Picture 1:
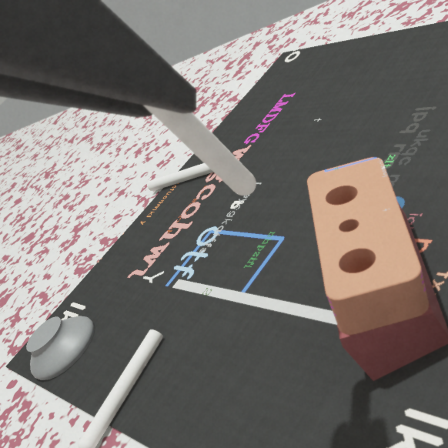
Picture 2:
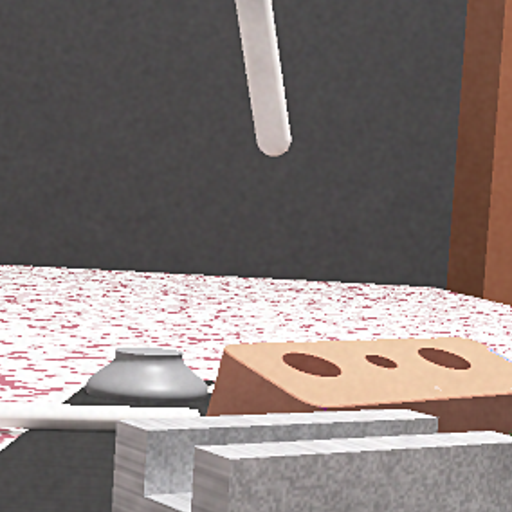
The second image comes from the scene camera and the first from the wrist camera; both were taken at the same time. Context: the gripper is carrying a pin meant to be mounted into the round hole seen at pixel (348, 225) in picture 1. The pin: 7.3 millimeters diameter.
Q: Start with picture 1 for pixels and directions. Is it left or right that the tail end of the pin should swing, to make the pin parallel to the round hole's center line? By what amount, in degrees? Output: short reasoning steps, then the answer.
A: Tip at (250, 189)
30 mm back along its center line: (185, 126)
If it were straight, that would be at (211, 96)
The difference has a component of 32.3 px left
At about 3.87 px/mm, that's 32.3 / 3.87 = 8.3 mm
Its tail end leans asin(8.3 / 30) = 16° that way, so its tip points right
Answer: Right, 16°
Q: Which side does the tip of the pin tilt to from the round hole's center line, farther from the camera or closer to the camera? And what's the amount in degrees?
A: Farther, 16°
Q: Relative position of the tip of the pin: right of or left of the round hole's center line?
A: Left
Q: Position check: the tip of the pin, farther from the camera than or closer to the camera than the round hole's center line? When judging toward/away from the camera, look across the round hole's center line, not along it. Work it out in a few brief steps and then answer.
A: Picture 1: tip at (250, 189), round hole at (348, 225)
Picture 2: tip at (276, 155), round hole at (381, 361)
Let g be the gap along the axis, d the offset away from picture 1's camera, and s the offset to the right in picture 1
s ≈ -26.7 mm
In picture 1 it looks 18.4 mm out along the axis: 0.82 g + 0.57 d + 0.04 s = 18.4
In picture 2 it looks -34.1 mm across the axis (right is positive): 0.58 d + 0.82 s = -34.1
Solving: g = 38.4 mm, d = -21.0 mm
Answer: Closer
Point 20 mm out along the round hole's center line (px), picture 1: (335, 180)
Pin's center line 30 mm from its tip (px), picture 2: (255, 14)
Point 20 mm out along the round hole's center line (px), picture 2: (405, 279)
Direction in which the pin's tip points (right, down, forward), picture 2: [0.09, 0.94, 0.33]
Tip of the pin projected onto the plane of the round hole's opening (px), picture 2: (232, 321)
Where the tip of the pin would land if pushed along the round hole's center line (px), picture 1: (289, 284)
